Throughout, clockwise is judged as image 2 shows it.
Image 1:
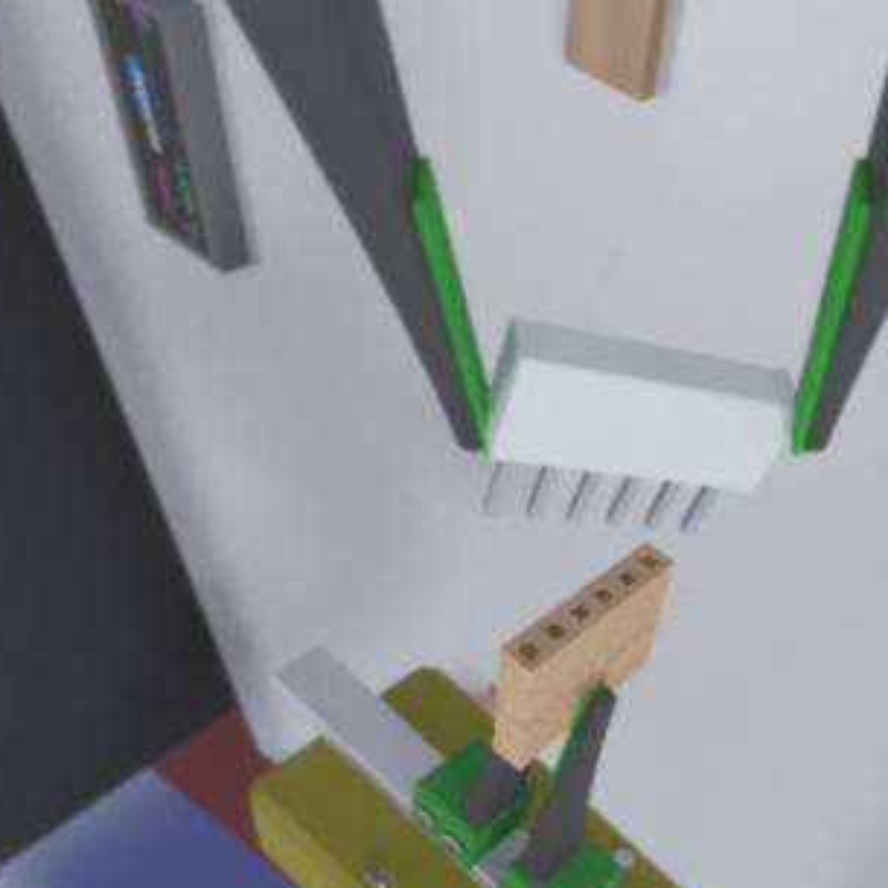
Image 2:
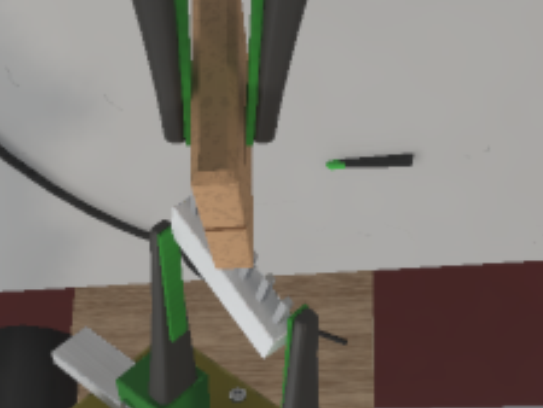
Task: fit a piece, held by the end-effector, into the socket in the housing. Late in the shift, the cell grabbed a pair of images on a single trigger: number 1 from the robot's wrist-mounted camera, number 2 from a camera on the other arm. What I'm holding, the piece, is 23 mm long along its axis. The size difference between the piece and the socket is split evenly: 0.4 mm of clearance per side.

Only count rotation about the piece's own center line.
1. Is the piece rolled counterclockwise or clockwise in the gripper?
Clockwise
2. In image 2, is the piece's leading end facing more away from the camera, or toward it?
Toward
